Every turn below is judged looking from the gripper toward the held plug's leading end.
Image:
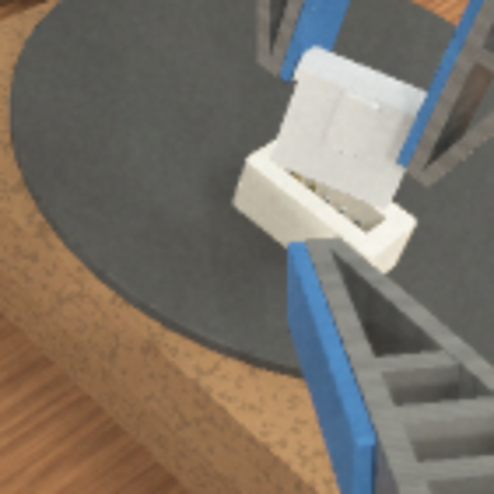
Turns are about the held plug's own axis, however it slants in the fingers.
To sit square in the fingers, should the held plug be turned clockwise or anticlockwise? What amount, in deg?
Clockwise, 21.3 degrees
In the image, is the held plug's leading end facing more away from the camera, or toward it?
Away
